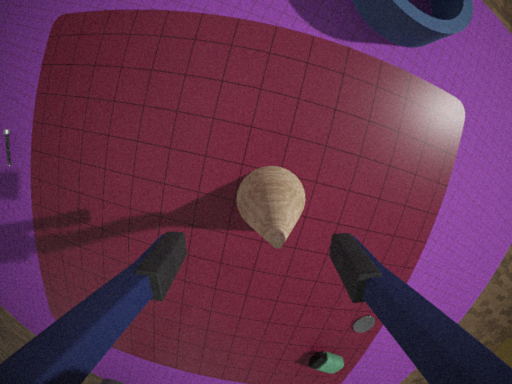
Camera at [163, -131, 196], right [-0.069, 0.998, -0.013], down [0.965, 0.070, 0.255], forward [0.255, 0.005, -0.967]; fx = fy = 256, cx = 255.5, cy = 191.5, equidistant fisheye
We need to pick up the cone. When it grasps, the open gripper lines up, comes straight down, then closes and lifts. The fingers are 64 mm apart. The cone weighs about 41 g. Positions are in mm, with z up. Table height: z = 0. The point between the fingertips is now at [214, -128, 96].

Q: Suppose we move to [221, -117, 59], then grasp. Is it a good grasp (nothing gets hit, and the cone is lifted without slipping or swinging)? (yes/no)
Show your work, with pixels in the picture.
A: Open fingertips: [220, 229] and [328, 229]
Their height above the table: 59 mm
Way in: clear.
The fingers overlap it by 20 mm from their tips.
Width at the pads: 17 mm
Once gripped, the pads press on it about 20° from head-on.
Weight: about 41 g
Center of mass: [272, 208], 1 mm horizontally from the middle of where it's gripped
The pads can hold that.
Answer: yes

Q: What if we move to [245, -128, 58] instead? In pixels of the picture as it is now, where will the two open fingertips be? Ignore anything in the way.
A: [204, 261] and [305, 263]

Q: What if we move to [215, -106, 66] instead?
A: [239, 226] and [351, 225]

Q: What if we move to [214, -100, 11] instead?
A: [253, 196] and [336, 196]

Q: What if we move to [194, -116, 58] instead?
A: [225, 184] and [337, 185]

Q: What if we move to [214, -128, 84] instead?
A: [193, 232] and [323, 233]

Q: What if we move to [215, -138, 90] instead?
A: [169, 238] and [305, 241]
